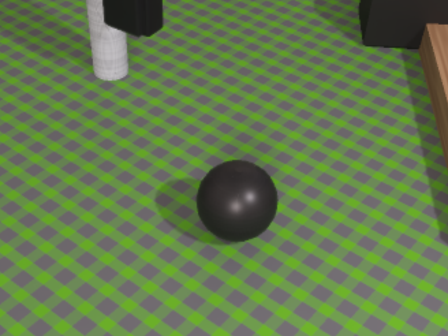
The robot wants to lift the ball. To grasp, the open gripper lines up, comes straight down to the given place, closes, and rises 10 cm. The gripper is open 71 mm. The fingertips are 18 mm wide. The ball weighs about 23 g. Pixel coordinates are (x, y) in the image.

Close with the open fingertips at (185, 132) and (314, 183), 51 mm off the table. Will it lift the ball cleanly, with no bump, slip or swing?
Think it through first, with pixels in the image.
Way in: clear.
Between the pads: nothing. They close 9 mm short of it.
Answer: No
